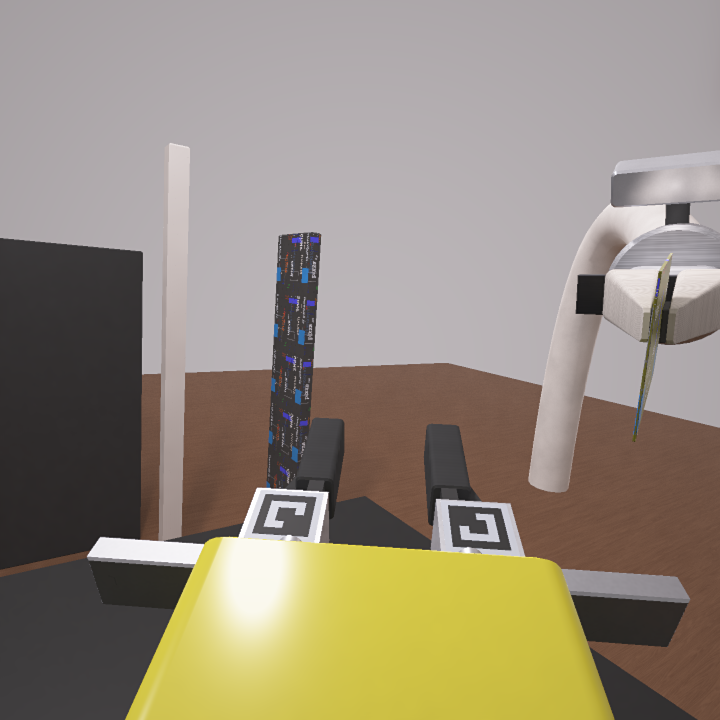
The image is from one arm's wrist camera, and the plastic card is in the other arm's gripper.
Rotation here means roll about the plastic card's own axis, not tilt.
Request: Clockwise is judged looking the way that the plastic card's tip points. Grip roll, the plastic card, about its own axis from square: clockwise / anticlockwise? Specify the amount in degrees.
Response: 3 degrees anticlockwise

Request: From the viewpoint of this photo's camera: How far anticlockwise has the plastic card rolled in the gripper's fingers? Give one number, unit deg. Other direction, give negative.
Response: -3

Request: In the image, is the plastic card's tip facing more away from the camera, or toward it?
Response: toward
